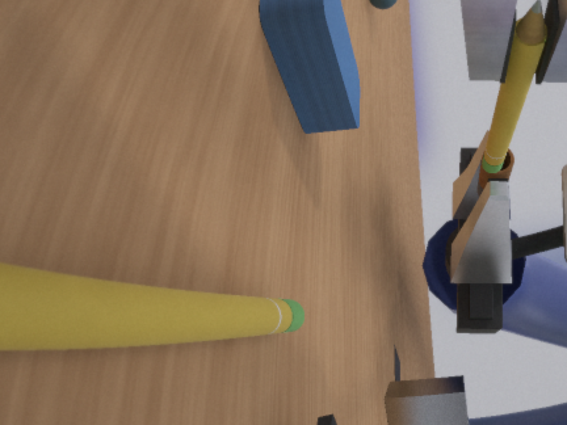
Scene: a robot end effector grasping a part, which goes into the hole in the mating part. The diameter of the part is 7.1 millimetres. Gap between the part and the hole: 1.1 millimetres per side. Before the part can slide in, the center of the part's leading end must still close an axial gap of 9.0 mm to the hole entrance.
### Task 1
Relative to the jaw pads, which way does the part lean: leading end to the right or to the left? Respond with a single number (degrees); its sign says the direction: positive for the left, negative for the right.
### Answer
+1
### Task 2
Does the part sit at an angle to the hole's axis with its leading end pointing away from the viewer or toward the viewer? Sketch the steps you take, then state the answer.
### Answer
If it were straight, the part would be seen about 21° from end-on
It's seen about 18° from end-on
Its tail end leans 21 - 18 = 3° toward the viewer, so its leading end points away from the viewer
Final answer: away
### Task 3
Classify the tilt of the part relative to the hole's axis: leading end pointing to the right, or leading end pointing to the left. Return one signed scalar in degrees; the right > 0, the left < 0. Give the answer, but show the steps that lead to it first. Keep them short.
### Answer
Leading end at [491, 164]
50 mm back along its center line: [508, 109]
If it were straight, that would be at [505, 99]
The difference has a component of 4.8 px to the right
At about 3.7 px/mm, that's 4.8 / 3.7 = 1.3 mm
Its tail end leans asin(1.3 / 50) = 1° that way, so its leading end points to the left
Final answer: -1
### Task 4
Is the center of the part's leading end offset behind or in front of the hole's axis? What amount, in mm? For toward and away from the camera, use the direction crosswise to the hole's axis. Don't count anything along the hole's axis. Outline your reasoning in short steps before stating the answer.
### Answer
Leading end at [491, 164], hole at [498, 158]
Gap along the axis ≈ 9.0 mm
Pushed straight in, it lands at [490, 173]
Its miss has a component of 15.7 px toward the viewer
Scale that way ≈ 2.53 px/mm
Offset = 15.7 / 2.53 = 6.2 mm
Final answer: in front, 6.2 mm
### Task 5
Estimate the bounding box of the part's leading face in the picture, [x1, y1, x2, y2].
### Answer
[484, 157, 499, 171]
